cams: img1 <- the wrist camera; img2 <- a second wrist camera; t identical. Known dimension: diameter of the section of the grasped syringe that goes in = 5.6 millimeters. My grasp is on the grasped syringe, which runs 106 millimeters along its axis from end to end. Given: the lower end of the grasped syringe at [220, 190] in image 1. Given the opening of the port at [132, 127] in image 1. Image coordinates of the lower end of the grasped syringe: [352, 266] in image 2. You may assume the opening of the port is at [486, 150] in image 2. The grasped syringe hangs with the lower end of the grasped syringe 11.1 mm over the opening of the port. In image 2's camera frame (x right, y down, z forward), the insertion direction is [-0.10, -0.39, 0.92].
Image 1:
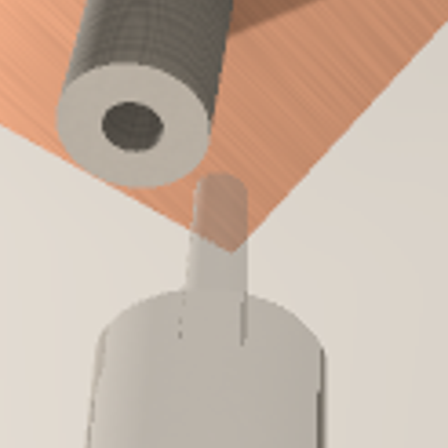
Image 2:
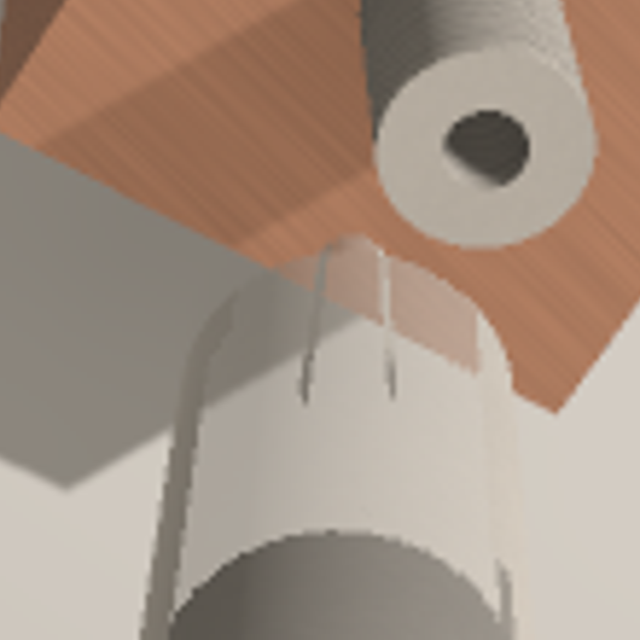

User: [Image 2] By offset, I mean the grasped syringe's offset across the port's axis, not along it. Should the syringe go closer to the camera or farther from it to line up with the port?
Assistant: Closer
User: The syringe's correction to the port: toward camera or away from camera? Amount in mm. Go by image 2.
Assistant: Toward camera, 1.1 mm.
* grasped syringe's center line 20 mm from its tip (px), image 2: [347, 404]
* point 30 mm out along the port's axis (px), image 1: [83, 346]
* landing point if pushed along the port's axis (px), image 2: [344, 186]
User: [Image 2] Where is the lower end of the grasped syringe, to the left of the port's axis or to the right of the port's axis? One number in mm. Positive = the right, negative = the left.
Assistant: -9.7
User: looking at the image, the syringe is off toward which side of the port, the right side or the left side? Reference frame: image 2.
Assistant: the left side
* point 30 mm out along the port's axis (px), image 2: [532, 385]
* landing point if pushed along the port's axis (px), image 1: [232, 115]
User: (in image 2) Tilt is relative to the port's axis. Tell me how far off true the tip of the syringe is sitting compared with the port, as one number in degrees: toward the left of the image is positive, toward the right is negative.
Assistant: -3°
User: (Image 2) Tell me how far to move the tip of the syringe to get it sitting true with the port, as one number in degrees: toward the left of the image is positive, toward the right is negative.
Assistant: 3°
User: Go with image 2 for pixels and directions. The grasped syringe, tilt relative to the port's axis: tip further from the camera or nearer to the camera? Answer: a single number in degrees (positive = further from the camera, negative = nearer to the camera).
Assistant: 6
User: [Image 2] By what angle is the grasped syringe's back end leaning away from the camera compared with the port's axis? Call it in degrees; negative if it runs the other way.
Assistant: -6
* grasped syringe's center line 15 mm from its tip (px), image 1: [213, 317]
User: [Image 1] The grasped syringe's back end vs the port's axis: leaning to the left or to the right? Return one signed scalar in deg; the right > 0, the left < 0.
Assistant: 4
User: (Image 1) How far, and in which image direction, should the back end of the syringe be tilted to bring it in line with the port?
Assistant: 4° to the left
